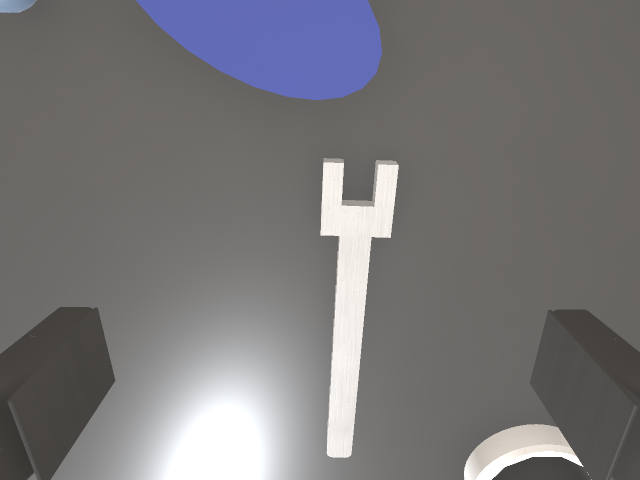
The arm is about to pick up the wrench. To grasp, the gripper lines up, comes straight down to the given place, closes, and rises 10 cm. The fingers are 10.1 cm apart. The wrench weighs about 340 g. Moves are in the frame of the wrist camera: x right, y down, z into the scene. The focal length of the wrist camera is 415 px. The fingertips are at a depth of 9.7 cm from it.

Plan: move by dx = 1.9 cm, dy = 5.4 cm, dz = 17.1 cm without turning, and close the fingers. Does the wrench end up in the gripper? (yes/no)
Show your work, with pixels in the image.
Open fingertips: (271, 361) and (428, 362)
Their height above the table: 0.5 cm
Way in: clear.
The fingers overlap it by 0.5 cm from their tips.
Width at the pads: 1.7 cm
Once gripped, the pads press on it head-on.
Weight: about 340 g
Center of mass: (348, 316), 3.4 cm horizontally from the middle of where it's gripped
The pads can hold that.
Answer: yes
